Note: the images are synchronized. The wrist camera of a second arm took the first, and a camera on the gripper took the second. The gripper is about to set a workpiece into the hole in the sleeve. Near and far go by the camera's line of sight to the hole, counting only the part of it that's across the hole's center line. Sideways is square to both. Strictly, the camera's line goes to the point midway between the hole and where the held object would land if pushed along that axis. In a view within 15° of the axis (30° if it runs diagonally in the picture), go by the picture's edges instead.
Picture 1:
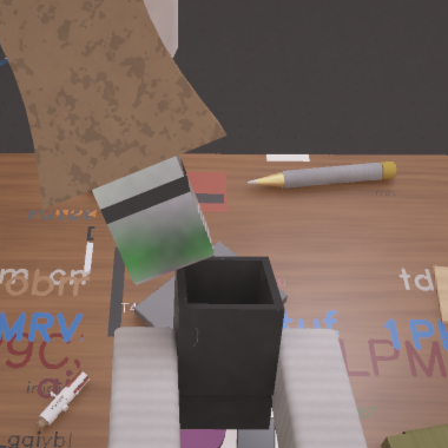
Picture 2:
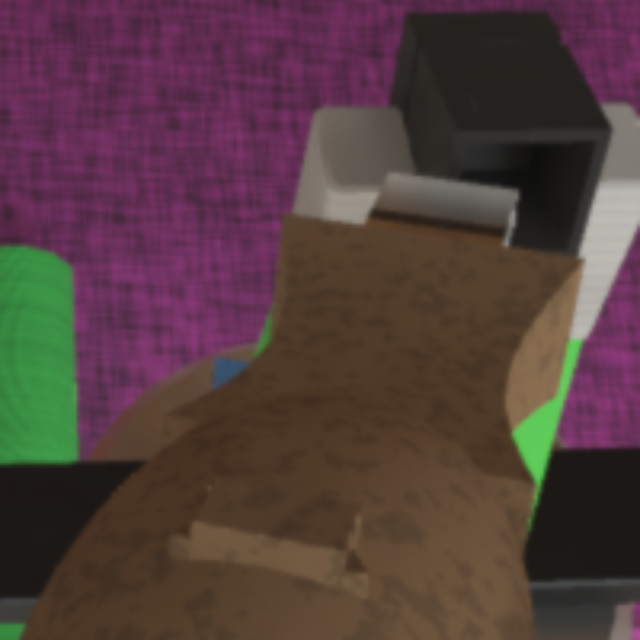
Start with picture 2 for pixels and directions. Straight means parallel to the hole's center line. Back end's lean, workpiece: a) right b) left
b
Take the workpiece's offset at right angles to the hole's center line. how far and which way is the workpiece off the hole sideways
8 mm left
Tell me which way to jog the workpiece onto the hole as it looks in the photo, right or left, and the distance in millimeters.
Right, 8 millimeters
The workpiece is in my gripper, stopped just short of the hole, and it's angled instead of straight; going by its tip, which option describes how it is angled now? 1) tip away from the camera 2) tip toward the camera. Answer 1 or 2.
1
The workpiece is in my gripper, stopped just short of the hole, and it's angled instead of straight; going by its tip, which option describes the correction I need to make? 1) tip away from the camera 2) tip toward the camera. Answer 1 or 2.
2
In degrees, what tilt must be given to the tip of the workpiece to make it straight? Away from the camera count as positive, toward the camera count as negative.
-20°
